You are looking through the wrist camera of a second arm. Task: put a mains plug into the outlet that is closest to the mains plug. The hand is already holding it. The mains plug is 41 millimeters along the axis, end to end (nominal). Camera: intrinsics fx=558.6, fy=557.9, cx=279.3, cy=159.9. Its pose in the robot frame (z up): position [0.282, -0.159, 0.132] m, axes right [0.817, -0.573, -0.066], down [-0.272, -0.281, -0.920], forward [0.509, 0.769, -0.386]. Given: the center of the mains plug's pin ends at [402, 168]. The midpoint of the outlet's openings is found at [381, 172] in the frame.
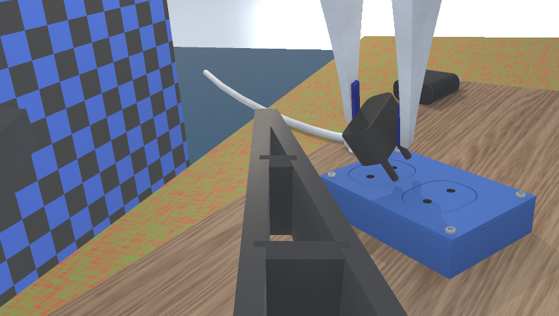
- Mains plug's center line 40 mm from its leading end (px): [367, 115]
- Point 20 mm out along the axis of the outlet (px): [382, 141]
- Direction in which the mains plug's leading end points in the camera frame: [0.56, 0.74, 0.36]
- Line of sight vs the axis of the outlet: 66°
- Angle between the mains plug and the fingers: 33°
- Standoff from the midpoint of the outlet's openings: 6.6 mm
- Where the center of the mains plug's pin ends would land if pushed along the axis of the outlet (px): [402, 178]
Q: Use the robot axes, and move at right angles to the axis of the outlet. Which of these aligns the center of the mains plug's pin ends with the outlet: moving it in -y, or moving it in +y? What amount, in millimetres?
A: +y, 14.9 mm
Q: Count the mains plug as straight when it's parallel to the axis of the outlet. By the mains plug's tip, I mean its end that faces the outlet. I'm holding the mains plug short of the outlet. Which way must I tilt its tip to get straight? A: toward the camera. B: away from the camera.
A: A
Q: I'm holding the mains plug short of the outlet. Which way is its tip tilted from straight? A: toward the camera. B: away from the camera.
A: B
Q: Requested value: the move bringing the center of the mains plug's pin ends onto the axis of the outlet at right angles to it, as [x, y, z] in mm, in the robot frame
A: [-1.7, 14.9, 0.0]
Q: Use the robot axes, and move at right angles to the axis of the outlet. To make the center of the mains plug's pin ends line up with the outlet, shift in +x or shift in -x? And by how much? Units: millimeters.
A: -x, 1.7 mm
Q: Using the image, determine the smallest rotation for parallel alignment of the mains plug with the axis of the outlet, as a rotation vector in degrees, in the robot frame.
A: [15, 26, 0]
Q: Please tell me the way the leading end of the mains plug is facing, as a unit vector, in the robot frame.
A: [0.44, -0.26, -0.86]
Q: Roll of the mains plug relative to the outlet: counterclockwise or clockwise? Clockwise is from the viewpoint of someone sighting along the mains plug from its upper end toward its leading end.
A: Counterclockwise
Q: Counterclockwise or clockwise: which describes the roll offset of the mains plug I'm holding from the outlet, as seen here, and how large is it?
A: Counterclockwise, 15°.
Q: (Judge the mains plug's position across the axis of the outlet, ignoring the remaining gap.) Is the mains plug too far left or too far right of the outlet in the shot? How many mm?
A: Right, 11.9 mm
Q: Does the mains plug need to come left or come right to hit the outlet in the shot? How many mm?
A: Left, 11.9 mm
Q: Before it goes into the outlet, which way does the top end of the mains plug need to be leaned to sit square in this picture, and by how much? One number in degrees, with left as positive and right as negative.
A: -29°
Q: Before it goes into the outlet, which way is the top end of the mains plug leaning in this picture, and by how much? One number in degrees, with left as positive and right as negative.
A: 29°
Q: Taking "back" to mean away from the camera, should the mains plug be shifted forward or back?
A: back
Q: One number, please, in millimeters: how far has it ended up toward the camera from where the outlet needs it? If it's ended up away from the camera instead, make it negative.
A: +9.2 mm
